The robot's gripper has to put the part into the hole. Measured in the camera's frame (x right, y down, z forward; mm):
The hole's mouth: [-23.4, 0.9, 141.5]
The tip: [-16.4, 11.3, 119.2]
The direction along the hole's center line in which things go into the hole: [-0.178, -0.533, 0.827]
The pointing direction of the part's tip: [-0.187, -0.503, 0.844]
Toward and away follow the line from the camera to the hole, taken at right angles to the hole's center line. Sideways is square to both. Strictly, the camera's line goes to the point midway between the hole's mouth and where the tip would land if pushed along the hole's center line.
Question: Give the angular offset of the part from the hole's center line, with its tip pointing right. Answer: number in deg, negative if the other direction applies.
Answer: -0.5

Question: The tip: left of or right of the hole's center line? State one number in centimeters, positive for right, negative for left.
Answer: +0.25

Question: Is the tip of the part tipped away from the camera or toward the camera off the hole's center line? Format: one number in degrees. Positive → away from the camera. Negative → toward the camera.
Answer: +2.0

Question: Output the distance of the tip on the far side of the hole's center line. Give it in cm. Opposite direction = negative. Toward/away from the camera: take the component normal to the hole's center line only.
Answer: -0.34
